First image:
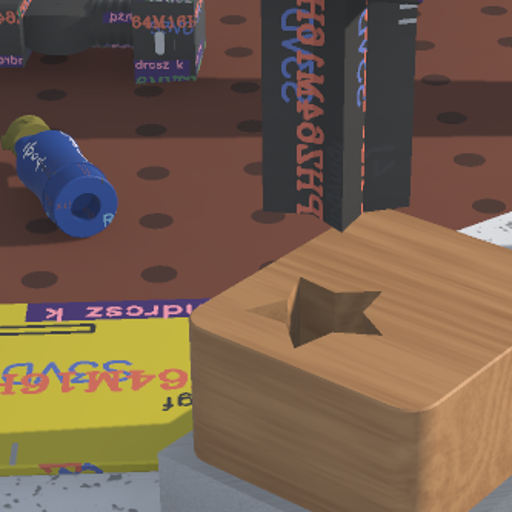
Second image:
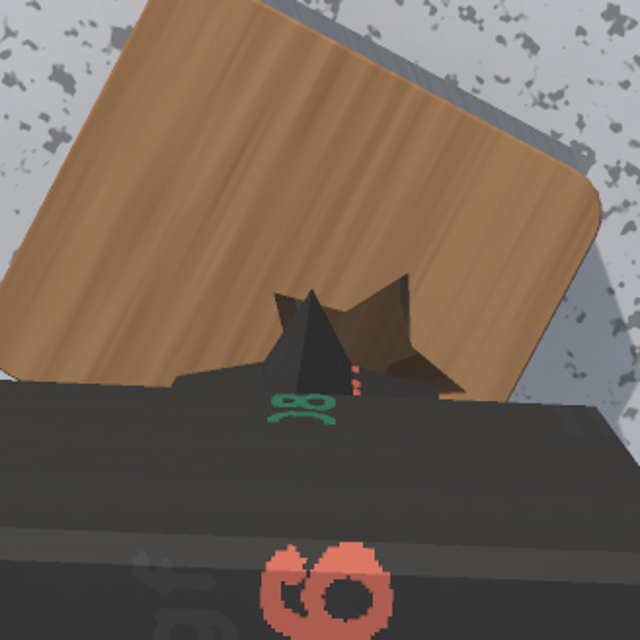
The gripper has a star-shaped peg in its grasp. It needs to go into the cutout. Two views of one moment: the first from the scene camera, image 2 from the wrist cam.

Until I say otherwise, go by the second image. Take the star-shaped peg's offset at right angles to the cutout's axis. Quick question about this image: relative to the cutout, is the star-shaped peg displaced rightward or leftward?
It's displaced leftward.

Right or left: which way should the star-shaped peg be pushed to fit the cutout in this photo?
It should be pushed to the right.

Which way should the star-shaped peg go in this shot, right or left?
It should go right.

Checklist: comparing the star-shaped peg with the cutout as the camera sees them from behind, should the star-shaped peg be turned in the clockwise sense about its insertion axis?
Yes

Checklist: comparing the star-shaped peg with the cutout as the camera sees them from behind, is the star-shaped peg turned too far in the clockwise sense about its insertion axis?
No

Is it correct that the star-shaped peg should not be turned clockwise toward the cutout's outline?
No

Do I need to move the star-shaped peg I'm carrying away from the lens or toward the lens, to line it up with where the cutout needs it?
I need to move it away from the lens.

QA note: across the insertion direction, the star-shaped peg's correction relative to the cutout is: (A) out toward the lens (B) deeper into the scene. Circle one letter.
B

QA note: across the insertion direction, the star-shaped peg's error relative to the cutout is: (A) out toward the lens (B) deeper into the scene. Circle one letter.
A
